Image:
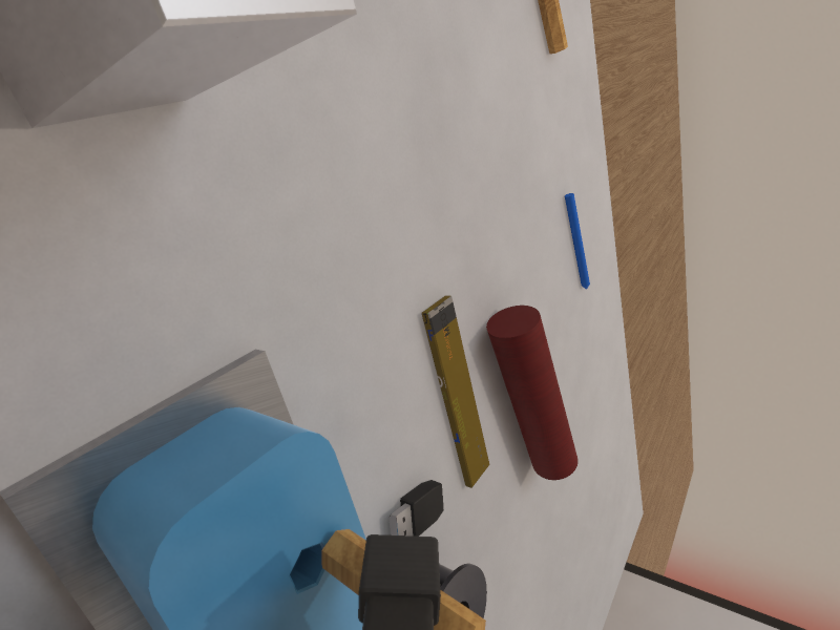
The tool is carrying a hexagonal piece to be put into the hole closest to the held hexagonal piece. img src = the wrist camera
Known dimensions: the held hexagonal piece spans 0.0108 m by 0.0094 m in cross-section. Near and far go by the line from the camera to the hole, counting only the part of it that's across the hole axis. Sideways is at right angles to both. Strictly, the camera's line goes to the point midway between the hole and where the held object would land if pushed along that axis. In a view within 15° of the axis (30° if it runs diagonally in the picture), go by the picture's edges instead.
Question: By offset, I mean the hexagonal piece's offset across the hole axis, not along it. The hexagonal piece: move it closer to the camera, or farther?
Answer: Closer
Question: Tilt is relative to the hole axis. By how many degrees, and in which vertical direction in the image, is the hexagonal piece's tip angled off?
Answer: 4° up
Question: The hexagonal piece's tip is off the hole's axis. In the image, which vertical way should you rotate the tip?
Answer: Down
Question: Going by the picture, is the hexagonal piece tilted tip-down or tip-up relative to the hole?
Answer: tip-up
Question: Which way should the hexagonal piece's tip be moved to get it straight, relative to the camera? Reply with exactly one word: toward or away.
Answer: away
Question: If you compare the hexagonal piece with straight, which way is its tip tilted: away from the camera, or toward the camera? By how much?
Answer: Toward the camera, 9 degrees
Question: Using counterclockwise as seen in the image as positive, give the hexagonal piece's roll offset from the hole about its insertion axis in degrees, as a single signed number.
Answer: -13
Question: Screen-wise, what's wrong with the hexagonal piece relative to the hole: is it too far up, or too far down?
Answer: It's too far up on the screen.
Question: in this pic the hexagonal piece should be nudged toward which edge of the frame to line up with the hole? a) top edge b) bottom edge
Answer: b
